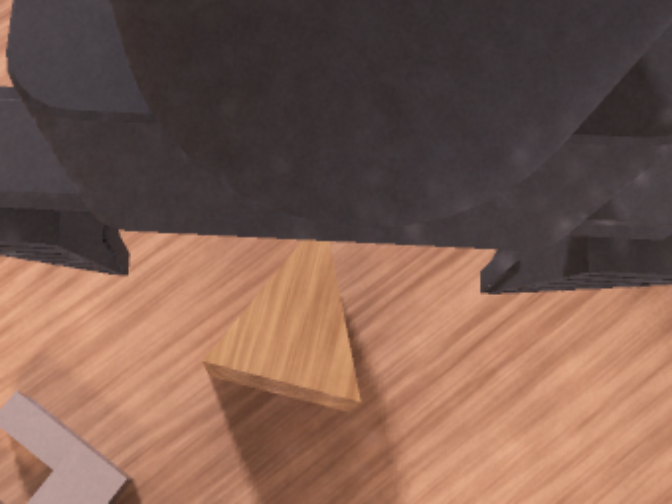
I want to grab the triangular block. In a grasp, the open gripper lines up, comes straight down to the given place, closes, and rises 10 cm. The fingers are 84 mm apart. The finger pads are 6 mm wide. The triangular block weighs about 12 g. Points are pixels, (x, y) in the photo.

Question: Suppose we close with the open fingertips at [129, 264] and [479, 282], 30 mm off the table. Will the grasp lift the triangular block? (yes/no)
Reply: no
